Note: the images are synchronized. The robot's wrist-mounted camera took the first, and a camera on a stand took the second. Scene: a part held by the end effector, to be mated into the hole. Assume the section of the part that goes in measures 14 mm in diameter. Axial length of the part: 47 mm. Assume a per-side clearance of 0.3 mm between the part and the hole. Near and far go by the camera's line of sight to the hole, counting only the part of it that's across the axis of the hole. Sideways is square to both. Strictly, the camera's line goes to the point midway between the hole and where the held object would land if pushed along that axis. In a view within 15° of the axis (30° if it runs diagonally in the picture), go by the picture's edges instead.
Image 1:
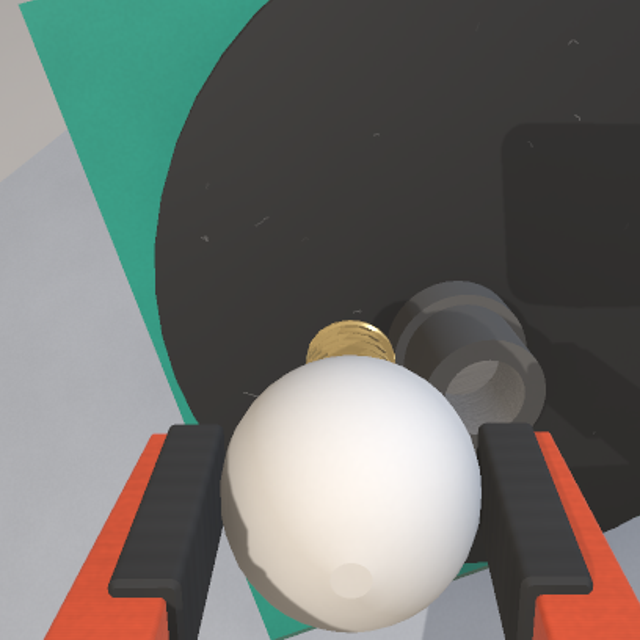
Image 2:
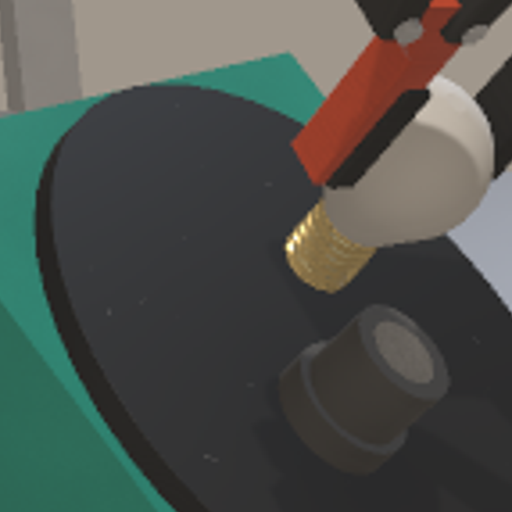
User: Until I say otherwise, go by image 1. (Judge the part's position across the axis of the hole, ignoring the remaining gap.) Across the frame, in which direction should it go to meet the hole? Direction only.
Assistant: right

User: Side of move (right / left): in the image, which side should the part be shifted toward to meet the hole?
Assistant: Right

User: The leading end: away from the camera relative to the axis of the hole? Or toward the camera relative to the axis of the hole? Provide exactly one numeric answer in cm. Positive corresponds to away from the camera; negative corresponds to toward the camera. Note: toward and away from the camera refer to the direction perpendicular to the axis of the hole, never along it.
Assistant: -2.28

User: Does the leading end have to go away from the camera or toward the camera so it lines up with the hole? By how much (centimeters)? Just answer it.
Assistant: away, 2.28 cm

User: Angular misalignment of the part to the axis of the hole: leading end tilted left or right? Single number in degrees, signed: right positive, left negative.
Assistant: +8

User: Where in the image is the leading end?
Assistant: (350, 359)

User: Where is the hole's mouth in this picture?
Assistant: (484, 398)

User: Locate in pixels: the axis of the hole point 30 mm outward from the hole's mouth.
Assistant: (551, 508)

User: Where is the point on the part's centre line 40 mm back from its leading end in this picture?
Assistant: (351, 535)

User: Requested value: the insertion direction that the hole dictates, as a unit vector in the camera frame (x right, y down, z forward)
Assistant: [-0.16, -0.28, 0.95]

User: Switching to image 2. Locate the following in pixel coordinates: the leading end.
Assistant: (315, 262)

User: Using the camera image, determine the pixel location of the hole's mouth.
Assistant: (404, 352)

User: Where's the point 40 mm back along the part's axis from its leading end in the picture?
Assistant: (435, 126)

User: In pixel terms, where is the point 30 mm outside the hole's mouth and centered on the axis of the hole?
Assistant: (508, 257)

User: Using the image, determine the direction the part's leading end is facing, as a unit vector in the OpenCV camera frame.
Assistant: [-0.56, 0.59, 0.58]

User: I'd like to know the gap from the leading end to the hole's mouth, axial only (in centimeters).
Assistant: 0.84 cm

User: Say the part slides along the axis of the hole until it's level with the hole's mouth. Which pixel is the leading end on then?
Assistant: (287, 290)

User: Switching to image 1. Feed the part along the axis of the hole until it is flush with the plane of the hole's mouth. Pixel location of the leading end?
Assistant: (343, 335)
